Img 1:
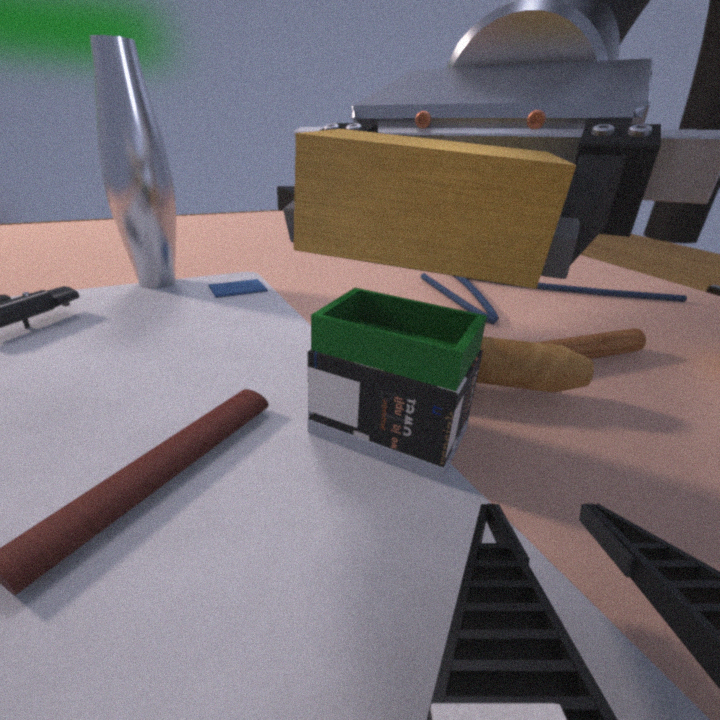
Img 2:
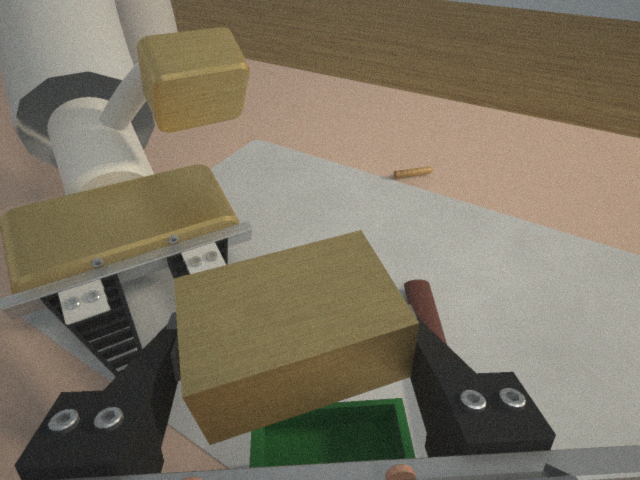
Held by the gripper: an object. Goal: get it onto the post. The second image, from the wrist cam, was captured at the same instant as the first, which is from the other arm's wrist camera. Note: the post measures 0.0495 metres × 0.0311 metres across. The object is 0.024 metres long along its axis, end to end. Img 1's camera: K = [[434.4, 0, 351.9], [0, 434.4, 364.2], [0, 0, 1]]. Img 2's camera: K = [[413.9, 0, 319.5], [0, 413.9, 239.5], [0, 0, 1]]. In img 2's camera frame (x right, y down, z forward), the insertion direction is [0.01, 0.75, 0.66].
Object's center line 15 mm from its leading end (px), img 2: (291, 321)
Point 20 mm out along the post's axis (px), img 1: (407, 254)
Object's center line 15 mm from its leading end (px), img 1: (428, 186)
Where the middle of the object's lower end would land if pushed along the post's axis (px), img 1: (407, 342)
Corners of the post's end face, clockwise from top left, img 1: (310, 314), (354, 287), (487, 315), (463, 352)
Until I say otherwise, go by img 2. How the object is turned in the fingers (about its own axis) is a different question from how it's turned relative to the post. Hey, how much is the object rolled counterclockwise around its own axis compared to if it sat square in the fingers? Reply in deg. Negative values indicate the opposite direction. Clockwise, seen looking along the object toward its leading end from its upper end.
13.9
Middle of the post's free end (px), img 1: (400, 315)
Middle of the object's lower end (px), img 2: (296, 353)
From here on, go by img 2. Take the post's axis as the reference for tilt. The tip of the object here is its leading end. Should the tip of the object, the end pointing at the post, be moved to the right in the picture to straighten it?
No
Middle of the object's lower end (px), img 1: (417, 248)
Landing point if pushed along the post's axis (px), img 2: (300, 398)
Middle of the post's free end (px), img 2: (332, 452)
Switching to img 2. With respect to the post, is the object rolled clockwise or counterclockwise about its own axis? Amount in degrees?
Counterclockwise, 14.0°
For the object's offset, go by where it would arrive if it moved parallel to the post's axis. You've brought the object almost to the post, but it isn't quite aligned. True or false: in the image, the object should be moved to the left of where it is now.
False
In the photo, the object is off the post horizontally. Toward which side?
The left side
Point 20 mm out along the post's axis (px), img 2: (332, 421)
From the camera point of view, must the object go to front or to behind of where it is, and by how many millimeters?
To front, 17.4 mm
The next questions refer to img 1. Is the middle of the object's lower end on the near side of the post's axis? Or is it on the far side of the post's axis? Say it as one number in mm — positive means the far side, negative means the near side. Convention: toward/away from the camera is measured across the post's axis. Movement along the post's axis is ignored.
-19.5
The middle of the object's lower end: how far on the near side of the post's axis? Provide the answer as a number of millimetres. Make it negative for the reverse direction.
19.5
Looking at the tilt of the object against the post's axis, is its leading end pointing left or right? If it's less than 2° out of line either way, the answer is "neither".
Left
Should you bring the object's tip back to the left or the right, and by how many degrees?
The right, 2.8°
